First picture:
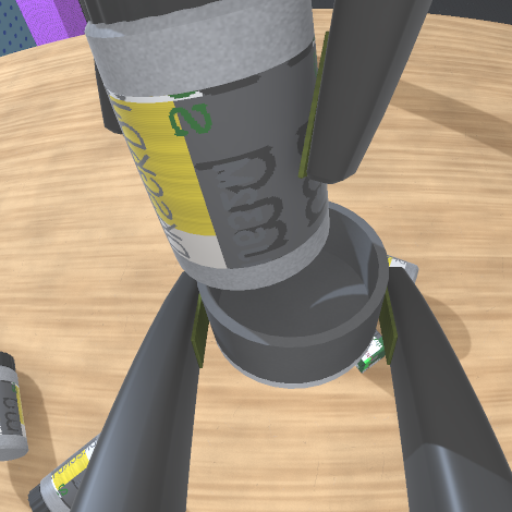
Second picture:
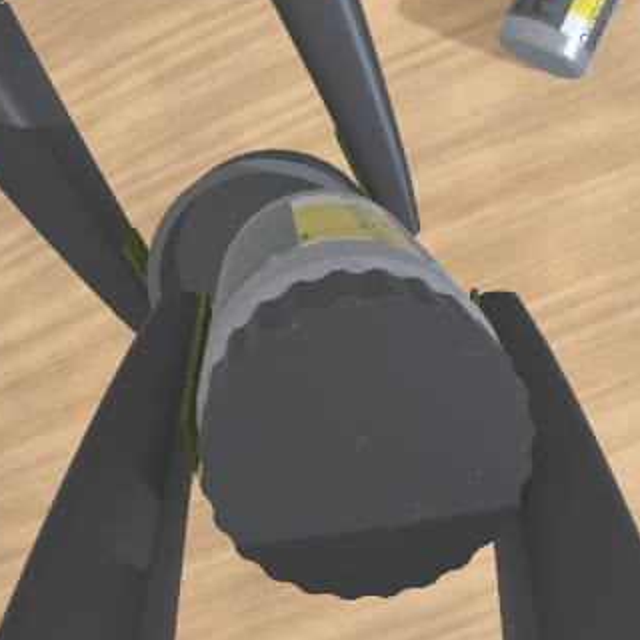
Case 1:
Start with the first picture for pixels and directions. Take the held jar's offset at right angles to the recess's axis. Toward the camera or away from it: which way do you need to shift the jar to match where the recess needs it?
Toward

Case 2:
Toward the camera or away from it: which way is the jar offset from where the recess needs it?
Away

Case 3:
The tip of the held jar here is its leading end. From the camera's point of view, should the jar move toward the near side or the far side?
Toward the near side.

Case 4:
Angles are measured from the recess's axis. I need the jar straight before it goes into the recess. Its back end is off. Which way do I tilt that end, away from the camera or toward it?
Toward the camera.

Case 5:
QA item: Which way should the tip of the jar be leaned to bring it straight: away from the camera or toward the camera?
The tip should be leaned 3° away from the camera.

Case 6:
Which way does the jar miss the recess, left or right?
left

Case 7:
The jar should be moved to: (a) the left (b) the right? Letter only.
b

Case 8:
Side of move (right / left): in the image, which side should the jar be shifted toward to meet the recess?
Right

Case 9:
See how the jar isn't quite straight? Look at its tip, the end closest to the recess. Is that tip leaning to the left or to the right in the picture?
Right
